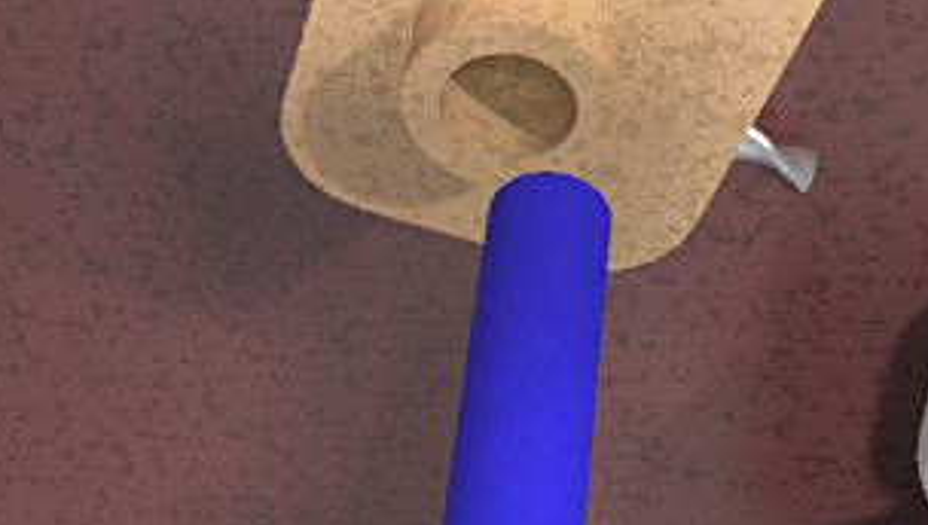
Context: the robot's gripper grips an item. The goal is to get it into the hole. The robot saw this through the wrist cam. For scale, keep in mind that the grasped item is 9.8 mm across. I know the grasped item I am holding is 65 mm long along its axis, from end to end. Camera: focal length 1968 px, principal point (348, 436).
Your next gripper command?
Move the item 4.5 mm left and 0.9 mm away from the camera. Then push it straight in.
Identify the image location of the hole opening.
(508, 108)
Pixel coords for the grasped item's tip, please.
(549, 217)
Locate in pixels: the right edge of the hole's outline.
(577, 116)
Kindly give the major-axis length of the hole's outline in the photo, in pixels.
139 px
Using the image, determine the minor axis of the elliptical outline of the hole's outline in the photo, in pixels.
106 px
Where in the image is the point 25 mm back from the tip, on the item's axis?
(521, 460)
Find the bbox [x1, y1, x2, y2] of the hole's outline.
[439, 53, 577, 160]
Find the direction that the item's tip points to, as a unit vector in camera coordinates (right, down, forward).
[0.15, -0.76, 0.63]
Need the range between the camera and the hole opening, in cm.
16.8 cm
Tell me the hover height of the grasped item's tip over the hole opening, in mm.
13.3 mm
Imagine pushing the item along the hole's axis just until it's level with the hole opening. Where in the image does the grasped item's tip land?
(563, 106)
